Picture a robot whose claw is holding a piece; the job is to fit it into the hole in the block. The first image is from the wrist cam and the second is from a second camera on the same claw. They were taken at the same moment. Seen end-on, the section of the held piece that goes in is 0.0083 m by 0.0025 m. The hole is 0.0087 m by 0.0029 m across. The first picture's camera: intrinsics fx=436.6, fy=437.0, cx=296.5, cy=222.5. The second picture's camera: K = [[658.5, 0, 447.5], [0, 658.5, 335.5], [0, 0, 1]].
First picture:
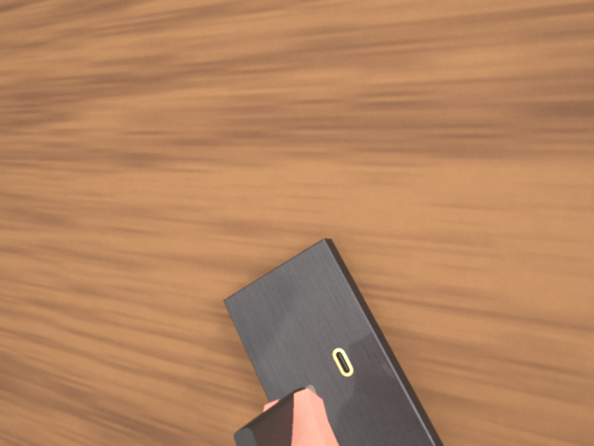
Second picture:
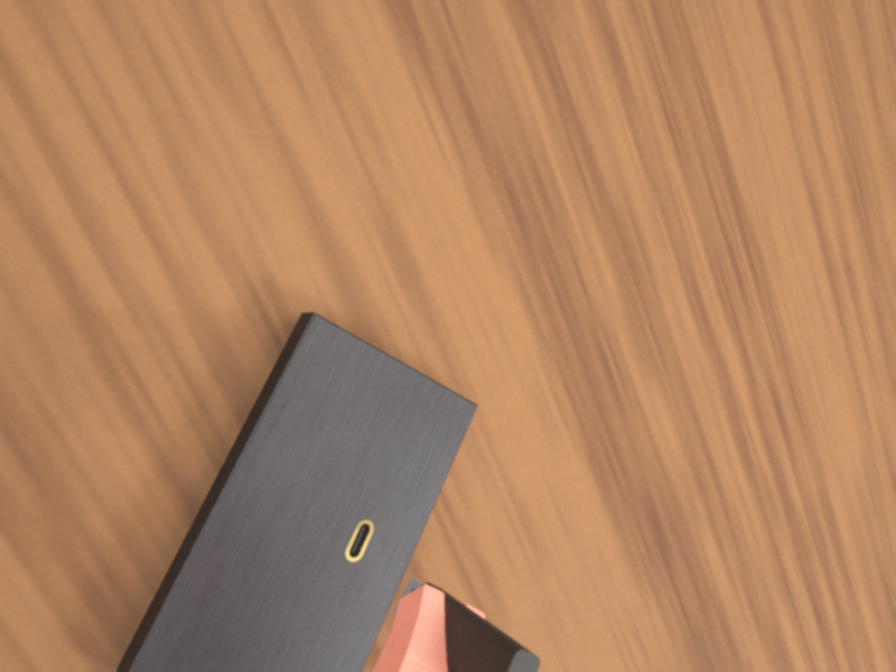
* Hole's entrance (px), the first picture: (342, 362)
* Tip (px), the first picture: (314, 397)
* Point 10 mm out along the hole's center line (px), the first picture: (334, 368)
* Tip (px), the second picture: (405, 596)
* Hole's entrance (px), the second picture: (359, 540)
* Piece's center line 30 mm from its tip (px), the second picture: (484, 659)
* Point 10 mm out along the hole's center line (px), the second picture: (376, 552)
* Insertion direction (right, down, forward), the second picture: [-0.51, -0.02, 0.86]
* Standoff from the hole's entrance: 30 mm
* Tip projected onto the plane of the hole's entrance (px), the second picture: (349, 552)
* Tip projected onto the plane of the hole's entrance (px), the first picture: (344, 372)

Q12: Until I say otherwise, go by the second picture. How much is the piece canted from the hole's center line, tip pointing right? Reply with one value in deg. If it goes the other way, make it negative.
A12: 1.4

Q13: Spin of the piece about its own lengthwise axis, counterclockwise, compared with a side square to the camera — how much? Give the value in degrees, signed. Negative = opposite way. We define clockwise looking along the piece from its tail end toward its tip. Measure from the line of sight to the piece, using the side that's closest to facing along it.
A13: 10.6

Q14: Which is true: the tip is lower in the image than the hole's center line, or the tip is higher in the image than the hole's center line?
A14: Lower

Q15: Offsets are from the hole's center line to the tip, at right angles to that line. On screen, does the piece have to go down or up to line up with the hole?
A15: Up

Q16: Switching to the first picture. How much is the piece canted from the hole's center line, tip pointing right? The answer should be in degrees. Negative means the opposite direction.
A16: 1.4
